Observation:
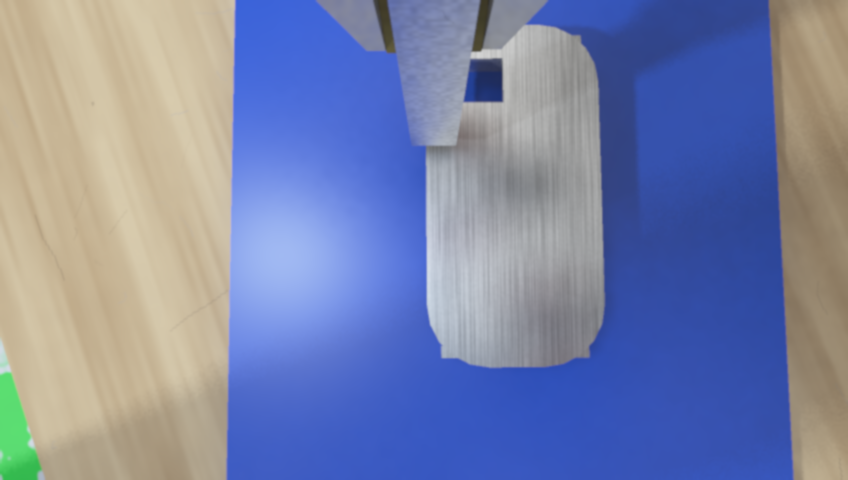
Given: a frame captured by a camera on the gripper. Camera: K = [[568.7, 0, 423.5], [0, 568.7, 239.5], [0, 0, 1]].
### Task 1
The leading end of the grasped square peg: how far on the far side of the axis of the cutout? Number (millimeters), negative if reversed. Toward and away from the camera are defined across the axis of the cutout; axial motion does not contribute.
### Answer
-15.3

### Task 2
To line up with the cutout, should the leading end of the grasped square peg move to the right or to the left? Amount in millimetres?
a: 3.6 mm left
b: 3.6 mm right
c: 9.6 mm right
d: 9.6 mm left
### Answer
c

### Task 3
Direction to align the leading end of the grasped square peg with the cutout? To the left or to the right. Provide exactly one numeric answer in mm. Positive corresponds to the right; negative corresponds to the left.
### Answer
9.6

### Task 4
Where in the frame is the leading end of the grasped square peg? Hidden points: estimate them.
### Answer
(433, 123)

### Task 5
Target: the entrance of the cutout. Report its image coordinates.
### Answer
(480, 80)

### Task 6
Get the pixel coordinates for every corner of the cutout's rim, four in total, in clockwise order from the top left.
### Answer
(457, 58), (502, 58), (503, 102), (458, 102)

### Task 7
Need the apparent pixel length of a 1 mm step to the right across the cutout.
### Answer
4.0

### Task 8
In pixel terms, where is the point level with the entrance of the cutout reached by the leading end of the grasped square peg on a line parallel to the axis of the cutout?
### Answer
(433, 133)

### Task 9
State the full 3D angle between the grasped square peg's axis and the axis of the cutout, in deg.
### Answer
0°
